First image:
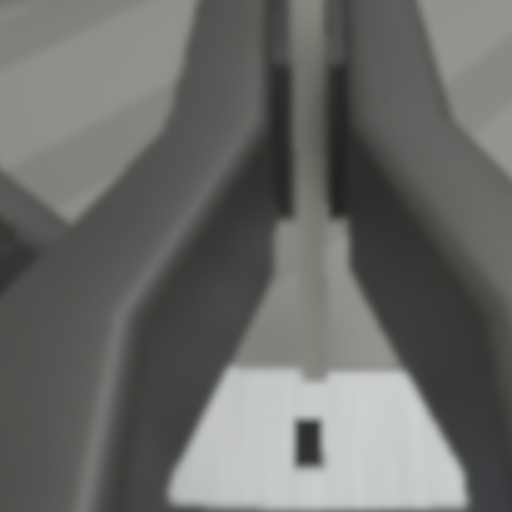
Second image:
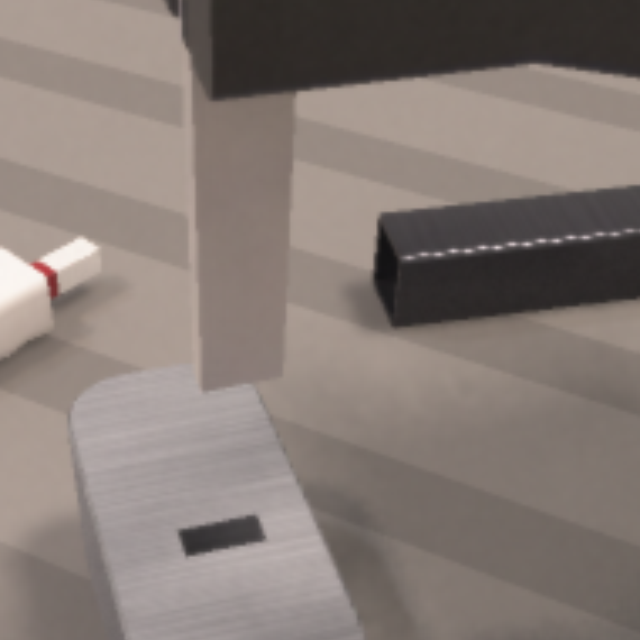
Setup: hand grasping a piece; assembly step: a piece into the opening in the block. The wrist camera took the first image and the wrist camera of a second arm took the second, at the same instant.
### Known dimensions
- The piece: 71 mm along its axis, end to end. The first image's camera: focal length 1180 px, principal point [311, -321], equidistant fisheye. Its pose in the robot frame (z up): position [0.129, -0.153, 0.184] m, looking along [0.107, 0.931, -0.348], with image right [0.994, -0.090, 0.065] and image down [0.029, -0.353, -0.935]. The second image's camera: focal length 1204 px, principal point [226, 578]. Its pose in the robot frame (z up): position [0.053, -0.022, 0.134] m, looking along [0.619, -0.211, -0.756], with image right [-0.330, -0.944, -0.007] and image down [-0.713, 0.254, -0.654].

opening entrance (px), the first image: [308, 443]
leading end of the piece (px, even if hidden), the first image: [314, 359]
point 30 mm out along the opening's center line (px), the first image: [323, 326]
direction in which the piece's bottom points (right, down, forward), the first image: [0.01, 0.94, 0.33]
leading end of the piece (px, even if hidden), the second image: [238, 378]
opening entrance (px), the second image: [221, 535]
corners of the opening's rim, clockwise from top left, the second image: [177, 530], [256, 514], [267, 540], [186, 557]
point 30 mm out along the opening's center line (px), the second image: [219, 336]
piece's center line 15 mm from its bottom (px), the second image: [238, 265]
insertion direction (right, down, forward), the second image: [0.01, 0.65, 0.76]
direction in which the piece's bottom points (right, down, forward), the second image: [0.01, 0.59, 0.81]
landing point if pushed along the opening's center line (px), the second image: [238, 537]
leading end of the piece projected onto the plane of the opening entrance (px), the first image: [303, 452]
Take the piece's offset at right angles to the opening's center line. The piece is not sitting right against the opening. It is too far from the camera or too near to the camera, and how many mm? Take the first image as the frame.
Too near to the camera, by 2 mm.
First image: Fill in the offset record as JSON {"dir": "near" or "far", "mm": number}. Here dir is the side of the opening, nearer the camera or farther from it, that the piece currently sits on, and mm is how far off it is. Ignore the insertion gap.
{"dir": "near", "mm": 2}
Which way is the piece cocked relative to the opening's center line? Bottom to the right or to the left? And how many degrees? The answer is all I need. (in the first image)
5° right
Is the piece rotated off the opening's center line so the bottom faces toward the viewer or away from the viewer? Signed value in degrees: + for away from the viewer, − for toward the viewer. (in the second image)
5
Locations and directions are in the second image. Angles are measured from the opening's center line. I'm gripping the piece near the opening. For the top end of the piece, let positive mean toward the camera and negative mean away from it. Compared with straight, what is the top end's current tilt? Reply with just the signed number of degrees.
5
